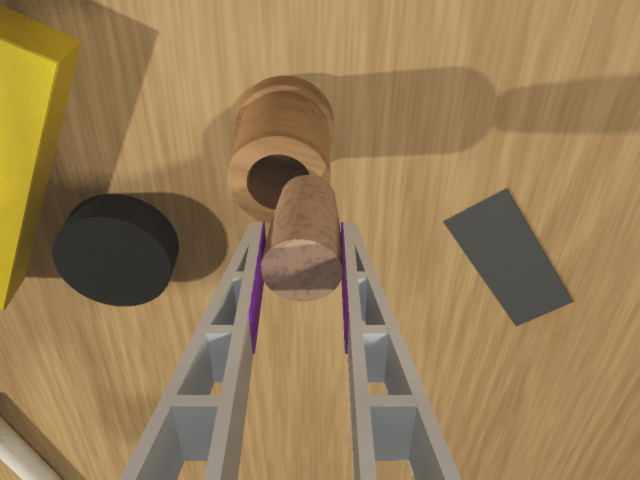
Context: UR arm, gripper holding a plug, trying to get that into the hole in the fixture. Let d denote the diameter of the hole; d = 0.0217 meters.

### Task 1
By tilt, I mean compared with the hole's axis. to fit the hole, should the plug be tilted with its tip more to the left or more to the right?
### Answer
left
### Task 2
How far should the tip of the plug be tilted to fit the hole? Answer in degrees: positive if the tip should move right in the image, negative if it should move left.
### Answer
-2°
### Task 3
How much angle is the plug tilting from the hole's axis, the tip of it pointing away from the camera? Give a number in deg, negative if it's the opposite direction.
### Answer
-1
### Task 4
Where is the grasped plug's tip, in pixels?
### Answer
[308, 198]
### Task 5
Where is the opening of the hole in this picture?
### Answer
[279, 183]
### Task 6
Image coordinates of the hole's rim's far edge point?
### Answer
[277, 210]
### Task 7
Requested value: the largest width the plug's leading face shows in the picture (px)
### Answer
55
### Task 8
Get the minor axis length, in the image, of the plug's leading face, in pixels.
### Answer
45
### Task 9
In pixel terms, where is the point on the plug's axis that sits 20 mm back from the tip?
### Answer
[304, 236]
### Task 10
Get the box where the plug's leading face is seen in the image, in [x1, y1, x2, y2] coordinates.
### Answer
[281, 175, 335, 220]
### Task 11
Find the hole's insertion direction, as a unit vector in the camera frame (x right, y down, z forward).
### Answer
[0.00, -0.60, 0.80]
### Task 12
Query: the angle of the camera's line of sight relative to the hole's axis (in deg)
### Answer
32
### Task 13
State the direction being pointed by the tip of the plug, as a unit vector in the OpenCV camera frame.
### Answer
[0.04, -0.61, 0.79]
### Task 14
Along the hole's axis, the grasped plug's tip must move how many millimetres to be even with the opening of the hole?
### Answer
9.1 mm
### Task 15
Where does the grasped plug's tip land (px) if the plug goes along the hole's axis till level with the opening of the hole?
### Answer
[308, 183]
